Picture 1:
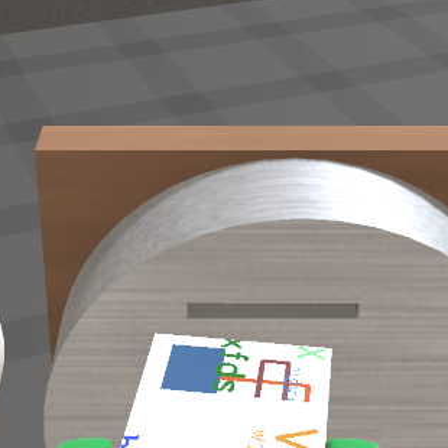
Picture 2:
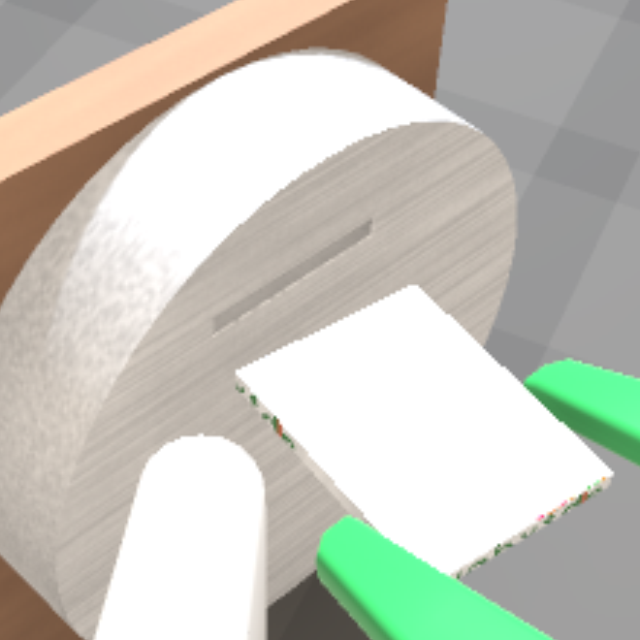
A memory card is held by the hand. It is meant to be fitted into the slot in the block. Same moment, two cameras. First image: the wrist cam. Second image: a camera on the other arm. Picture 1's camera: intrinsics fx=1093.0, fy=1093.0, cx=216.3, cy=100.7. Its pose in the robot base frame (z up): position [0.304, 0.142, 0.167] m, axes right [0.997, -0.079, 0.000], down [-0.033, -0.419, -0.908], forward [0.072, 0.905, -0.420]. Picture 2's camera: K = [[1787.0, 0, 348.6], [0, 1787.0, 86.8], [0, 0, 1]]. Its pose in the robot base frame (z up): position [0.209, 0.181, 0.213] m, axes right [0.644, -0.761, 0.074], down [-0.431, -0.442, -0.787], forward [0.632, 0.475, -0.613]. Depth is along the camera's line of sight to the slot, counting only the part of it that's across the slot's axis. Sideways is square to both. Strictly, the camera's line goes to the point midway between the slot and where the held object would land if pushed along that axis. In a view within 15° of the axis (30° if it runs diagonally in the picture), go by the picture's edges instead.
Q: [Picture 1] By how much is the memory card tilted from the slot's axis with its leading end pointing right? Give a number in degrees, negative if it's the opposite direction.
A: +8
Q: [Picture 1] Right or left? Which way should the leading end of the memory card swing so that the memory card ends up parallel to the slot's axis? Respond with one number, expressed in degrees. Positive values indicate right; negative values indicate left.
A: -8
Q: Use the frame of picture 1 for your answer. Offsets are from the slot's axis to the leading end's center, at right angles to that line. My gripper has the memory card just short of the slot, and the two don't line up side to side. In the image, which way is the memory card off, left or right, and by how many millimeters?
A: Left, 4.5 mm
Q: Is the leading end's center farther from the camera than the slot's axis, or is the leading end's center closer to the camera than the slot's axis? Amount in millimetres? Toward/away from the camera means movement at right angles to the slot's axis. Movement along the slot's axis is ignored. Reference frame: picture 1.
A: 1.4 mm closer
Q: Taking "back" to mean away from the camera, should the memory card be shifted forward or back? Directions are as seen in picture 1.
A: back
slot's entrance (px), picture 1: (273, 312)
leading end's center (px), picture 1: (242, 346)
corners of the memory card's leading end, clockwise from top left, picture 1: (155, 332), (331, 347), (331, 360), (155, 344)
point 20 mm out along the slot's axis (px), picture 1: (280, 405)
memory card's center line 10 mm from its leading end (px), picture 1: (233, 395)
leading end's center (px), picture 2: (326, 332)
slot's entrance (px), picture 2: (296, 274)
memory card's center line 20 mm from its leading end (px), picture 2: (444, 453)
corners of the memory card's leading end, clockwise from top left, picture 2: (234, 371), (413, 283), (411, 296), (234, 385)
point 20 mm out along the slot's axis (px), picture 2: (426, 374)
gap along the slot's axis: 9.3 mm
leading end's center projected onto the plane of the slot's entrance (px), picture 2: (267, 286)
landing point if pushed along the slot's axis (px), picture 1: (241, 305)
